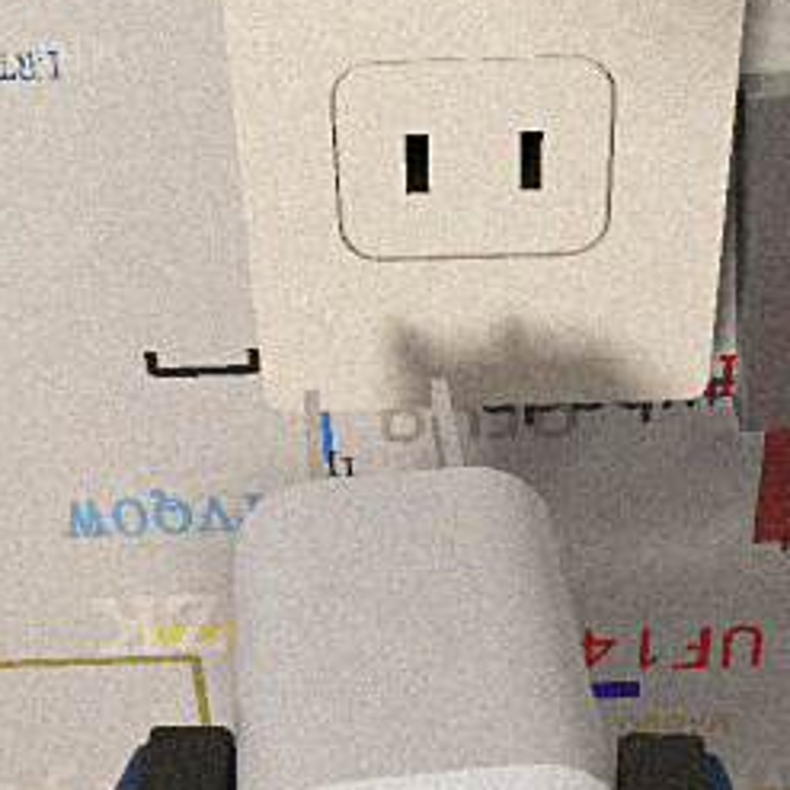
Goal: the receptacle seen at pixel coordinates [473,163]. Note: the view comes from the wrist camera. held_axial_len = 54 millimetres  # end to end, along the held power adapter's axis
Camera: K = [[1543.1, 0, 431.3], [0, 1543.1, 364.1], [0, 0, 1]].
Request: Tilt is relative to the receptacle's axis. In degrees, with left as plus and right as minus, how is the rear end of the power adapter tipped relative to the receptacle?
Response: -5°

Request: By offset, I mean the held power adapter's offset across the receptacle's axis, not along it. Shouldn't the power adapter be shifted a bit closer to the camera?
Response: Yes

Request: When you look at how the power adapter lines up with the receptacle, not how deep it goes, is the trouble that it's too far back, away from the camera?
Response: Yes

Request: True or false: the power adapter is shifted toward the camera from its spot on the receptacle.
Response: False

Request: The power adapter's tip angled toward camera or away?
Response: toward

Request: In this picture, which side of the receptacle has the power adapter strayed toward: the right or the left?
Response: It has strayed toward the left.

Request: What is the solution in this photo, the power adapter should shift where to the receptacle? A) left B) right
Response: B
